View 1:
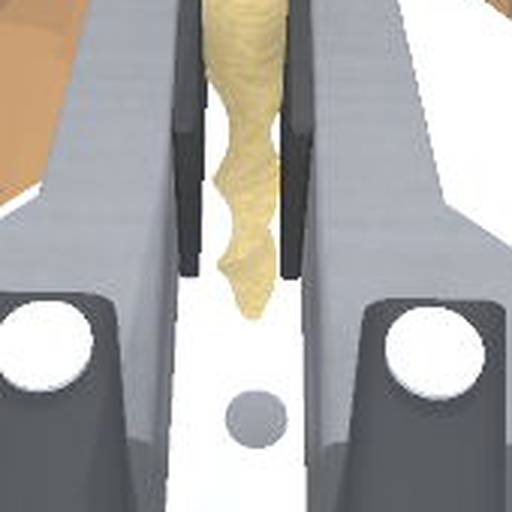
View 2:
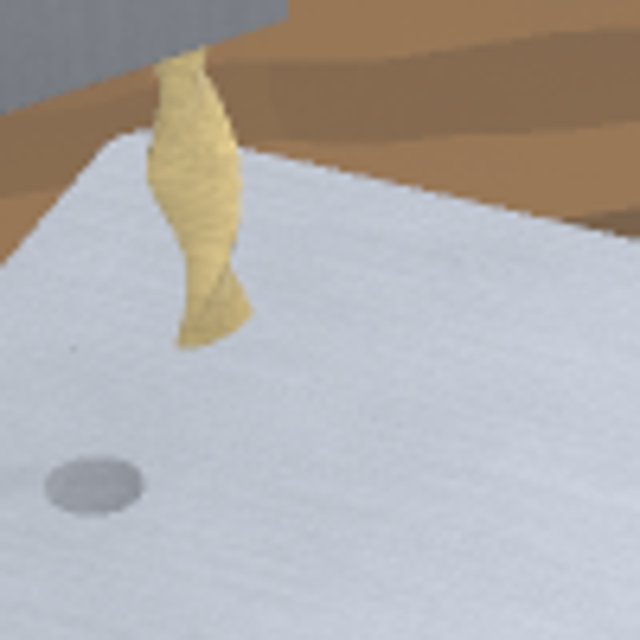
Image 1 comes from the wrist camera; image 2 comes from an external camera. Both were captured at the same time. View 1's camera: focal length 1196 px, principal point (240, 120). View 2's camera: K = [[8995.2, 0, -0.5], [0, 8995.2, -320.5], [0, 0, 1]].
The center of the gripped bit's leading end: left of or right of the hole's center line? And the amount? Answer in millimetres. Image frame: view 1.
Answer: 1.3 mm left
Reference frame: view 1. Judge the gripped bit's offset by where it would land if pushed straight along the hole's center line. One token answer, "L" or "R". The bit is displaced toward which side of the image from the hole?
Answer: L
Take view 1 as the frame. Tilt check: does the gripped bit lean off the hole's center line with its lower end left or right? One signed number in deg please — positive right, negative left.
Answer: +1
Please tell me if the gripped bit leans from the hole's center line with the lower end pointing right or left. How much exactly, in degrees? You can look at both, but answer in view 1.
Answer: 1 deg right
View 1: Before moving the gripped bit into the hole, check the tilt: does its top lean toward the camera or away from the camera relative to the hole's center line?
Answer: toward
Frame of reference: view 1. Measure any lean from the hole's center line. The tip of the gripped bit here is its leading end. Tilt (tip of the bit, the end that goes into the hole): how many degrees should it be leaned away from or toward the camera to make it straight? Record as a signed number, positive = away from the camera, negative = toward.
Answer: -4°
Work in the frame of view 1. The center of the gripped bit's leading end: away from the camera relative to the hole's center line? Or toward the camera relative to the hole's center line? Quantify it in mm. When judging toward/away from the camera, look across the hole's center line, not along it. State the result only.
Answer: 8.5 mm away
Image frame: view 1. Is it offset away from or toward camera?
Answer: Away
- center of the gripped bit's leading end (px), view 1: (246, 294)
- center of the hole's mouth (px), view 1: (256, 418)
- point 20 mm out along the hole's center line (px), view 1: (261, 309)
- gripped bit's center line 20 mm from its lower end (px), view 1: (245, 178)
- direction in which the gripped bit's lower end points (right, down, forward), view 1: [0.01, 0.57, 0.82]
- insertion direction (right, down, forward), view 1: [-0.01, 0.63, 0.78]
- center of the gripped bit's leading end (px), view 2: (214, 327)
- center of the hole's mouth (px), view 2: (94, 485)
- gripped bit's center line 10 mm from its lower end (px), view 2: (195, 187)
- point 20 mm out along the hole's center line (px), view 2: (77, 202)
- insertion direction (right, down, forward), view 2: [0.05, 0.86, 0.51]
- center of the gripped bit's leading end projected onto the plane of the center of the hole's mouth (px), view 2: (219, 437)
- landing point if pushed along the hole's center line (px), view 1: (245, 336)
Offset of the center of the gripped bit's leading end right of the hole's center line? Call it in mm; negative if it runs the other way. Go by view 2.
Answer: +7.5
